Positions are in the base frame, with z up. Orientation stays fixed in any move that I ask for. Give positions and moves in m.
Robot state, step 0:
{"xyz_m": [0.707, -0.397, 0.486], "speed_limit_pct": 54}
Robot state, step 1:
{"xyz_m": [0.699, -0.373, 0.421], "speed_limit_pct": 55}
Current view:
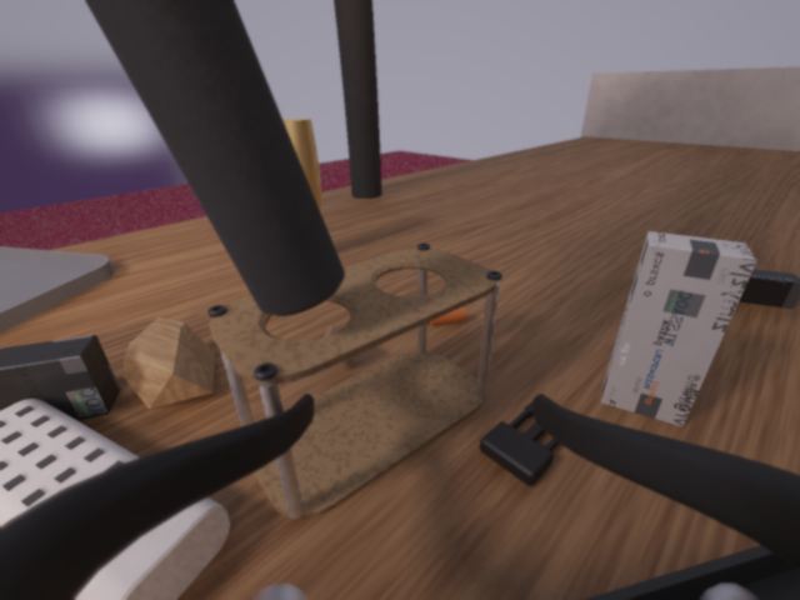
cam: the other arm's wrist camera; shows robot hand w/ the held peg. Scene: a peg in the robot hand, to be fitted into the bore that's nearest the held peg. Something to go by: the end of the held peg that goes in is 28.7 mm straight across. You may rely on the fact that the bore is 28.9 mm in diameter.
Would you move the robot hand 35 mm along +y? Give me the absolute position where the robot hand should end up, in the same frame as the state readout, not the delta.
[0.699, -0.338, 0.421]
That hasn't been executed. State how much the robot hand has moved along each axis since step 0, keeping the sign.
[-0.008, 0.024, -0.065]
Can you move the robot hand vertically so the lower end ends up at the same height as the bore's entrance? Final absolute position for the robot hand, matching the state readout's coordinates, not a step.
[0.699, -0.373, 0.409]
